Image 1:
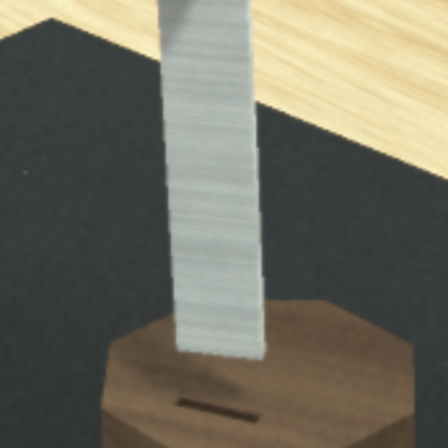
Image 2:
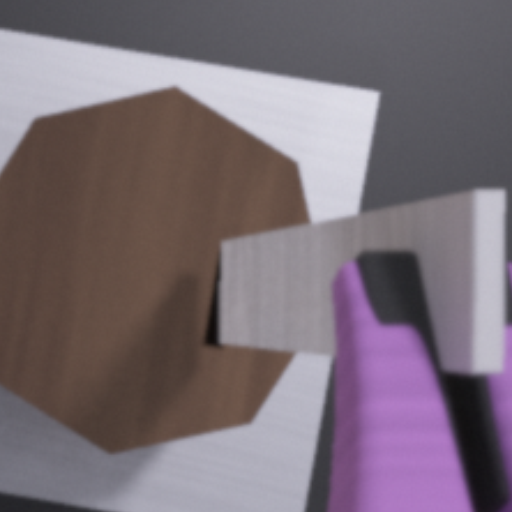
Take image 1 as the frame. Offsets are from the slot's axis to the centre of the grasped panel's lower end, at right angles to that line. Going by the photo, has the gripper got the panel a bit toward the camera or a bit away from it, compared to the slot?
A bit away from the camera, 0.8 mm.
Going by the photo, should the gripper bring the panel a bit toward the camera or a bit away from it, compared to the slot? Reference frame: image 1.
A bit toward the camera, 0.8 mm.
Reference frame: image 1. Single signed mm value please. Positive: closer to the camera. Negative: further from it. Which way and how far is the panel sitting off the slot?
-0.8
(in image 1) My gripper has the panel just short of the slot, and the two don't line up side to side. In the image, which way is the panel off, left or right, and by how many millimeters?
Right, 0.9 mm
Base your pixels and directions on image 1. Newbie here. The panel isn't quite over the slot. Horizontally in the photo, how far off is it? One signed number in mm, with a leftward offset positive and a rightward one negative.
-0.9 mm
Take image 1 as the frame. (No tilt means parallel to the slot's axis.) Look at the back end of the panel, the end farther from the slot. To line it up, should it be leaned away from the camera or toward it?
Away
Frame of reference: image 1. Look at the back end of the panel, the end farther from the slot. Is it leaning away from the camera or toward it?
Toward it
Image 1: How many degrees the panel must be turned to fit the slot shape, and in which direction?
10.0° clockwise
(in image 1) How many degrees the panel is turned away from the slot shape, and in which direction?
10.0° counterclockwise
